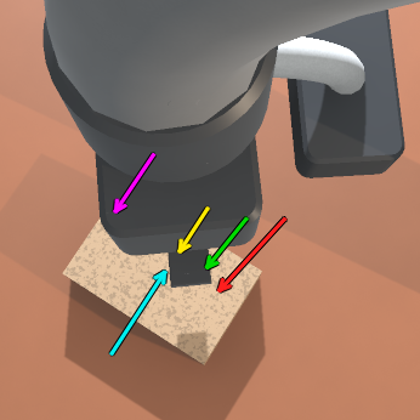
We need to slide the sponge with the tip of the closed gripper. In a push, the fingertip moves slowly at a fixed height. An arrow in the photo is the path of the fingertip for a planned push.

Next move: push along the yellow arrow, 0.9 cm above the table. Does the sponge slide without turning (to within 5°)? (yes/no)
yes
